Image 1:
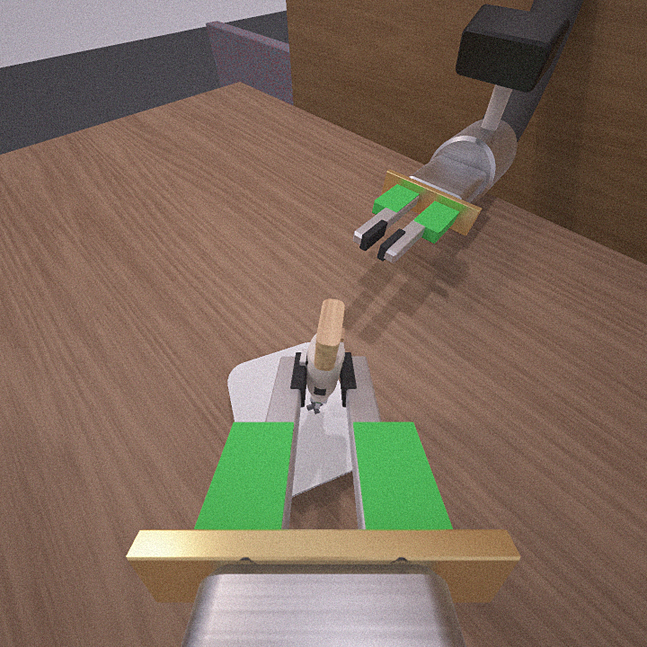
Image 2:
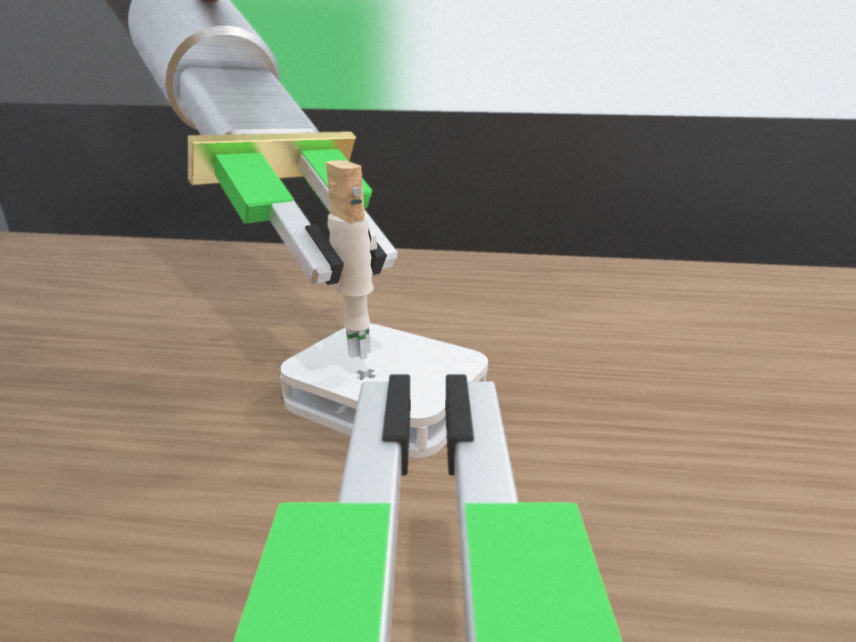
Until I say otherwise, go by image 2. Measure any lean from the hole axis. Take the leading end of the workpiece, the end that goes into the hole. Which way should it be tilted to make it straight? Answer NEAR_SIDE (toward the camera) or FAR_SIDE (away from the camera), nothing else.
NEAR_SIDE

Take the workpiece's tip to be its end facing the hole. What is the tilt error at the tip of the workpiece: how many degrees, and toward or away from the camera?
3° away from the camera

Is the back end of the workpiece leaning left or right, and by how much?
Left, 2°

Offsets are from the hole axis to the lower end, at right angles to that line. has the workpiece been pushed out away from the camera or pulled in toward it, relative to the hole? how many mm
pulled in toward the camera, 1.1 mm

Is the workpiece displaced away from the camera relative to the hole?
No

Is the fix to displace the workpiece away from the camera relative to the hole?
Yes

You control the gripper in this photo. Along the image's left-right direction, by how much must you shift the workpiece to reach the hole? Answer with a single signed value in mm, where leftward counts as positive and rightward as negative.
-2.4 mm

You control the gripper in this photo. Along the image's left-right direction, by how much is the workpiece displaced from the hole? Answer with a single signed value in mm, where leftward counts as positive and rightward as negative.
+2.4 mm

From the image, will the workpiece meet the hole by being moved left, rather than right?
No

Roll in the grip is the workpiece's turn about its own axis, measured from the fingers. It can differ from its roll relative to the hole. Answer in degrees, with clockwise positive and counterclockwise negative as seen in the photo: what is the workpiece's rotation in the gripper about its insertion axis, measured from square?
+8°

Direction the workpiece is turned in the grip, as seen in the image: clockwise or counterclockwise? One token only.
clockwise

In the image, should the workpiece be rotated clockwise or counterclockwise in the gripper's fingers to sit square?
counterclockwise

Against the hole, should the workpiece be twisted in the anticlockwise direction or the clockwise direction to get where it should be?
anticlockwise
